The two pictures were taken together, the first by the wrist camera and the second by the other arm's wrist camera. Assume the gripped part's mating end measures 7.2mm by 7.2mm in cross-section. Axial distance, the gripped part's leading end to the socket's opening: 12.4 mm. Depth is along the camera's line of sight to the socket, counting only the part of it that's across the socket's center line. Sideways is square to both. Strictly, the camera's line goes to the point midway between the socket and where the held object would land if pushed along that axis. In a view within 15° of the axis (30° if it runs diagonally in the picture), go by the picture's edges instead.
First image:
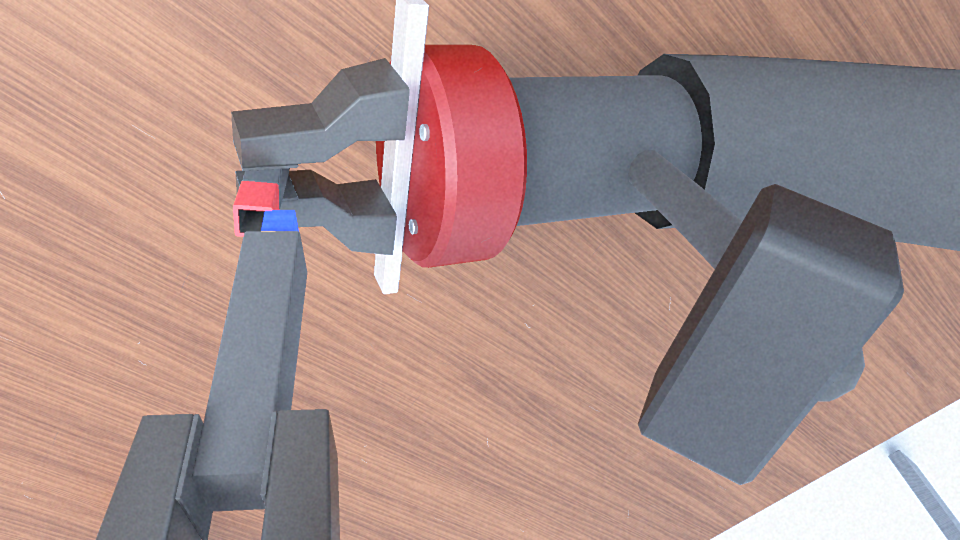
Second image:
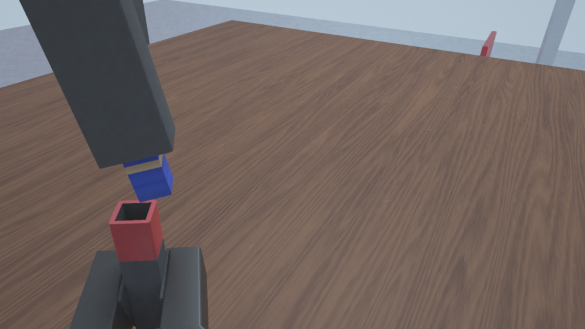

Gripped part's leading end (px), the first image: (282, 220)
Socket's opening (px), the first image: (253, 222)
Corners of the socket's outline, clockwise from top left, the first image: (237, 208), (267, 211), (268, 234), (239, 232)
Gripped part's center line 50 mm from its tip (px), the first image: (254, 392)
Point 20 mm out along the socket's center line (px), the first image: (240, 266)
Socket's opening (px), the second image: (133, 211)
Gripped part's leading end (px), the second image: (157, 190)
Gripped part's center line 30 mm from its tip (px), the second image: (105, 62)
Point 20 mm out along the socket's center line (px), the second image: (118, 142)
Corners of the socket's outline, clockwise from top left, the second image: (122, 203), (151, 202), (145, 219), (114, 221)
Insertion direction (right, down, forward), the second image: [-0.02, 0.86, 0.51]
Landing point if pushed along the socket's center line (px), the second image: (164, 232)
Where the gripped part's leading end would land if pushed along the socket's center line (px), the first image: (288, 194)
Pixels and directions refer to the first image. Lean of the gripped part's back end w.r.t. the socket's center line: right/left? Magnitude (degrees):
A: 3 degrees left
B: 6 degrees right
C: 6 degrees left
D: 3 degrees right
D
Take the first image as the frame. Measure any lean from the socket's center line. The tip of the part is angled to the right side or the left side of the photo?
It is angled to the left side.
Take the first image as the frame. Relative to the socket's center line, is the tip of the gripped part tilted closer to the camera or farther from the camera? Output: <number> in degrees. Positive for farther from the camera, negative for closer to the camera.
-10
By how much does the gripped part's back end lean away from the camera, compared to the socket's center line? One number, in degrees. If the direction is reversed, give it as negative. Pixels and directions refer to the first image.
10
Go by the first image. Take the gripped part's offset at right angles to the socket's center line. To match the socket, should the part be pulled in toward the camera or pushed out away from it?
Pushed out
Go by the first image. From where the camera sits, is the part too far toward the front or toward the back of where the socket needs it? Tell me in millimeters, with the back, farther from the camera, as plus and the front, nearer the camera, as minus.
-11 mm
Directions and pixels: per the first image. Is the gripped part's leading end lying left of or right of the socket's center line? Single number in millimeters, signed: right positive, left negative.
7
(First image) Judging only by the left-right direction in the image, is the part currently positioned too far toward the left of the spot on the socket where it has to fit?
No
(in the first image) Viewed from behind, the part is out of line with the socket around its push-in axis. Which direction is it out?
Counterclockwise
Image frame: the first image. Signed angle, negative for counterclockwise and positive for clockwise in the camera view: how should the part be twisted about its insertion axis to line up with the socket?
6°
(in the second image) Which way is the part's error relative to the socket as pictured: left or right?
Right
